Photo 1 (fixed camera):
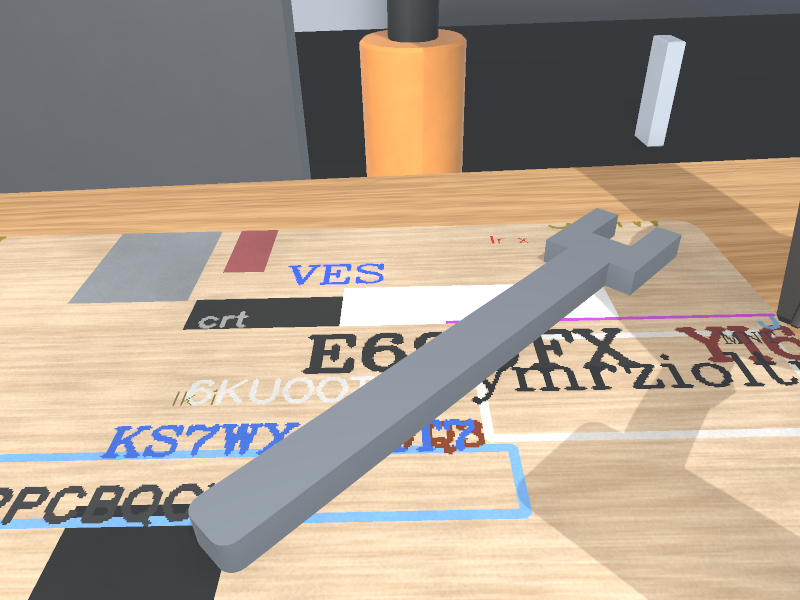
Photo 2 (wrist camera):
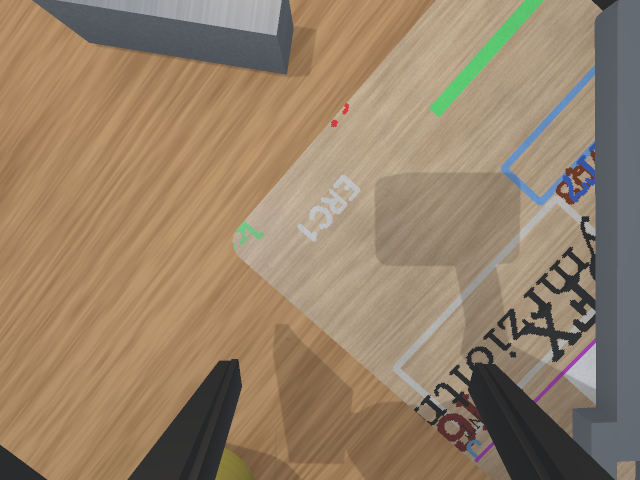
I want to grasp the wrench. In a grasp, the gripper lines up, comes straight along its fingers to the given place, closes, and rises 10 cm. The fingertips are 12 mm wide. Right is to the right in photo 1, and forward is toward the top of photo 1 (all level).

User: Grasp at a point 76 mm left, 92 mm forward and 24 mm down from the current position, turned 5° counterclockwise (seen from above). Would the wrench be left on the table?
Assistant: No.
